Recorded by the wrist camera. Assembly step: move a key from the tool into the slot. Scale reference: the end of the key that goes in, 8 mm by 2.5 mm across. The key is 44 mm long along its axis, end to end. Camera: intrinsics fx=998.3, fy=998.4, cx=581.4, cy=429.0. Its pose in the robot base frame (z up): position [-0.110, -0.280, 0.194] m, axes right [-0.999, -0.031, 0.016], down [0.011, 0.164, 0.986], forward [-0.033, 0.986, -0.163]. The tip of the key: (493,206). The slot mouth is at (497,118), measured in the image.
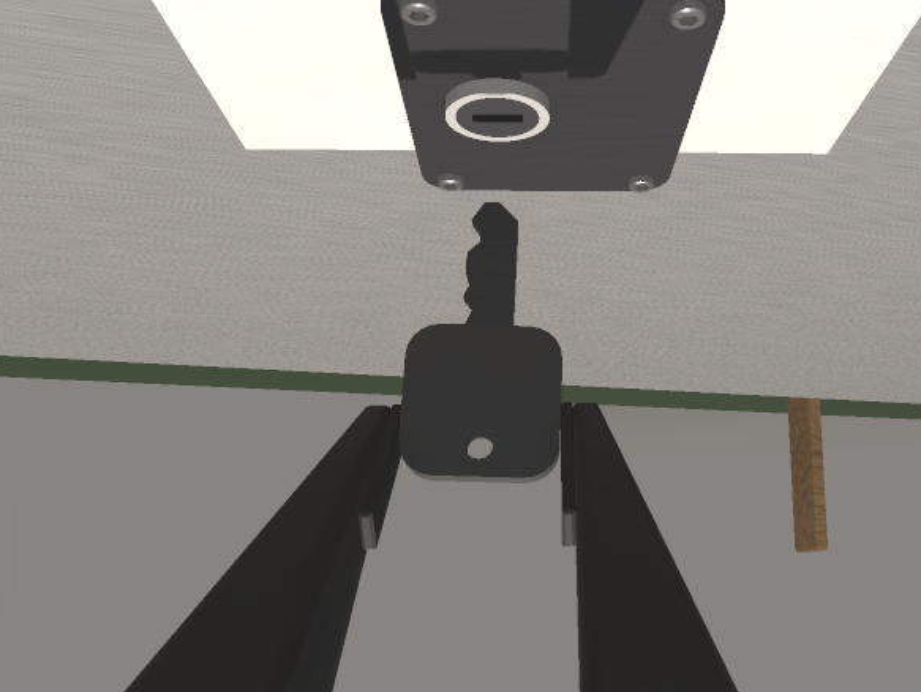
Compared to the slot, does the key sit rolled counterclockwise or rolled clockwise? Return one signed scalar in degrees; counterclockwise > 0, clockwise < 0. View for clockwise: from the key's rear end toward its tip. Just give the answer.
+2

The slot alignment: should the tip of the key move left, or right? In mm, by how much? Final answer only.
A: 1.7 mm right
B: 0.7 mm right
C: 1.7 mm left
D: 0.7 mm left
B

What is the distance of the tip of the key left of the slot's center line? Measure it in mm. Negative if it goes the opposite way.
+0.7

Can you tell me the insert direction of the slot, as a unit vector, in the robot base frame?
[0.00, 0.00, -1.00]

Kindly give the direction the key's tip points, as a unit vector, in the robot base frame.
[-0.04, 0.11, -0.99]

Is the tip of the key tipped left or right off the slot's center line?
Right

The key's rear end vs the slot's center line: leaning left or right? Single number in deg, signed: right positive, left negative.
-3

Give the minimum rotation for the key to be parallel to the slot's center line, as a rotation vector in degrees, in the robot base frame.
[-6, -3, 0]

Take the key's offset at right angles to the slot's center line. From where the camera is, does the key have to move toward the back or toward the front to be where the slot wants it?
back

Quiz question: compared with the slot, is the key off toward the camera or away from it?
Toward it

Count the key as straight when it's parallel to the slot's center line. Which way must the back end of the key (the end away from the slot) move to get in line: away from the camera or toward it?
Away from the camera
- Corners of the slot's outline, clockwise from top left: (471,113), (522,114), (522,122), (472,121)
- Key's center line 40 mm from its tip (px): (479,454)
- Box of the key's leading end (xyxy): [484, 202, 501, 210]
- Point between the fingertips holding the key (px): (483,418)
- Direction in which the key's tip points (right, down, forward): [0.03, -0.96, 0.27]
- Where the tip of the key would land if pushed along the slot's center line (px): (493,91)
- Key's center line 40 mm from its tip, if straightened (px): (493,460)
